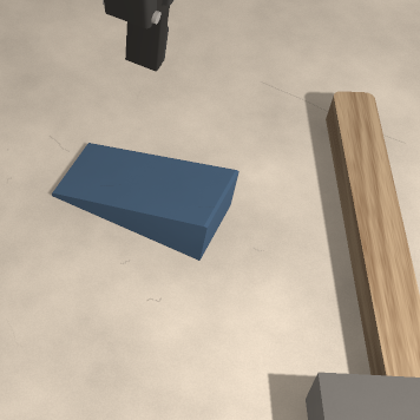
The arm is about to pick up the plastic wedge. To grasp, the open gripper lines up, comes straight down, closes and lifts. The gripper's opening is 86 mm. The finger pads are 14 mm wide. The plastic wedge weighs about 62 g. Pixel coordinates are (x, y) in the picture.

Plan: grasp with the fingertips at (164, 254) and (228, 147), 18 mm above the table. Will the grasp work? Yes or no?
Yes
